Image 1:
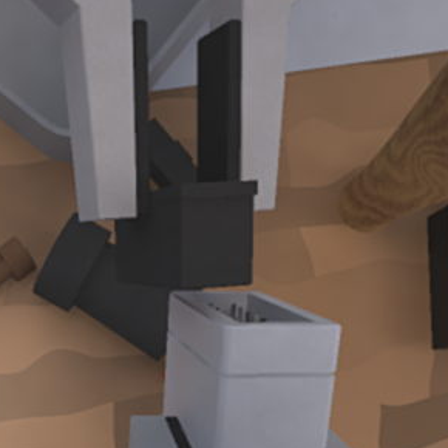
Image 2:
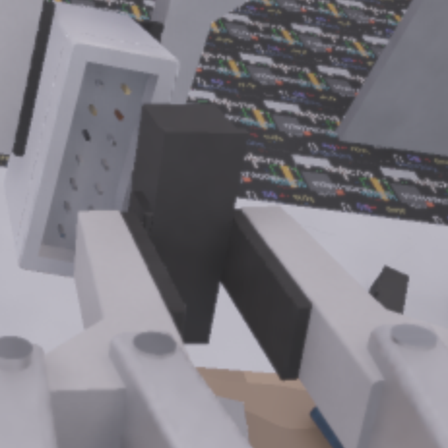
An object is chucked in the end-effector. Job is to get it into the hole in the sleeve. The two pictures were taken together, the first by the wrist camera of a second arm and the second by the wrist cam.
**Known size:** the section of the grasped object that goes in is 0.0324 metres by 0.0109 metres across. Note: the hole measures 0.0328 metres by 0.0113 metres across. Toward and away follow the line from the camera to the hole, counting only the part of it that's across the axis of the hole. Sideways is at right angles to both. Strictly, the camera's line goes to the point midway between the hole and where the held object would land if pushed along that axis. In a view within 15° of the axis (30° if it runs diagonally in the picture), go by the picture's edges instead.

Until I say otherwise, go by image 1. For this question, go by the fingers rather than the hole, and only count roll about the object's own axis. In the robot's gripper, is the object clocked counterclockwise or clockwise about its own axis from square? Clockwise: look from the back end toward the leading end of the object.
clockwise
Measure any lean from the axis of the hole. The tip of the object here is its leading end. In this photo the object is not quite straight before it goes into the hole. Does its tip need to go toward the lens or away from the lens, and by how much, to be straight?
Away from the lens, 3°
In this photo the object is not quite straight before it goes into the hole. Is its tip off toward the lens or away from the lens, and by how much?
Toward the lens, 3°
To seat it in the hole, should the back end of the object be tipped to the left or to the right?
right
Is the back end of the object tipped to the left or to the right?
left
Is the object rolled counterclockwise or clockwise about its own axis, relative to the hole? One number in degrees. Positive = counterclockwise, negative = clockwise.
9
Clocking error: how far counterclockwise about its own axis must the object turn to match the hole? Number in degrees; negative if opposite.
-9
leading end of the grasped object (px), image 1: x=176, y=283
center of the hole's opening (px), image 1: x=243, y=305
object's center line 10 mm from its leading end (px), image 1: x=175, y=220
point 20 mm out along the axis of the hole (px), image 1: x=255, y=176
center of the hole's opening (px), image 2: x=96, y=169
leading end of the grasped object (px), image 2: x=163, y=202
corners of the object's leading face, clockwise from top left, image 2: x=141, y=102, x=214, y=103, x=182, y=292, x=116, y=291
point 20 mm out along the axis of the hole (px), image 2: x=117, y=214
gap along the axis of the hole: 3.4 mm
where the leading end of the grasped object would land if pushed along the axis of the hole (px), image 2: x=158, y=195
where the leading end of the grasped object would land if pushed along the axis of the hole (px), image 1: x=175, y=304
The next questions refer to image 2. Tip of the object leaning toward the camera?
Yes
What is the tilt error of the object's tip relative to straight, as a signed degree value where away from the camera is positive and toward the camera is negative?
-5°
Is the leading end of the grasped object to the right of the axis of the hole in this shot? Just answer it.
yes
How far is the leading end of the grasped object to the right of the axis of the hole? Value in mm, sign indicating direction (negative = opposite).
6.5
